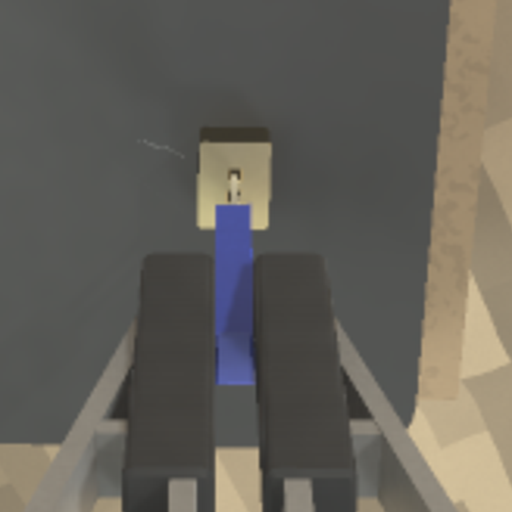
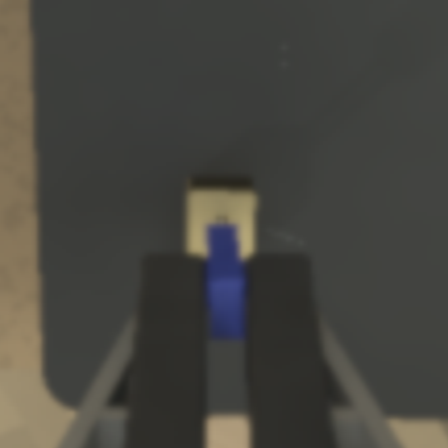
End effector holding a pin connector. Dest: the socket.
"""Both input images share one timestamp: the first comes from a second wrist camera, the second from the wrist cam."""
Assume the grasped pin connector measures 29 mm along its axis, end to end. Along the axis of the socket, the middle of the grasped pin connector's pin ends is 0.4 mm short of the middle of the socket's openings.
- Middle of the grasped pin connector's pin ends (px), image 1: (234, 188)
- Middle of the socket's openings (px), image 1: (234, 186)
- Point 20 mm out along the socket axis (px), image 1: (236, 269)
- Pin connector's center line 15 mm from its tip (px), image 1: (234, 271)
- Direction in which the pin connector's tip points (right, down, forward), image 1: [0.02, -0.57, 0.82]
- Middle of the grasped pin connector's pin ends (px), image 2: (221, 232)
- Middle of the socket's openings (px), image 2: (220, 231)
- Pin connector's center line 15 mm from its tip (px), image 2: (223, 269)
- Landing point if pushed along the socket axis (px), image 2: (221, 230)
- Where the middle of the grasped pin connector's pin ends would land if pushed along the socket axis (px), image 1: (234, 187)
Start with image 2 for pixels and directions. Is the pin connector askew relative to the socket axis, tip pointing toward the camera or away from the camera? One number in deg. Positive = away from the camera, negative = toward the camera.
9
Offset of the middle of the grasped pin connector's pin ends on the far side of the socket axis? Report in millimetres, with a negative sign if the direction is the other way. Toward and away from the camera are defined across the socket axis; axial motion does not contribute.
-0.1
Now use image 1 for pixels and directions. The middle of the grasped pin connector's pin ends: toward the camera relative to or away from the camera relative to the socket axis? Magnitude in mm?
Away, 0.1 mm
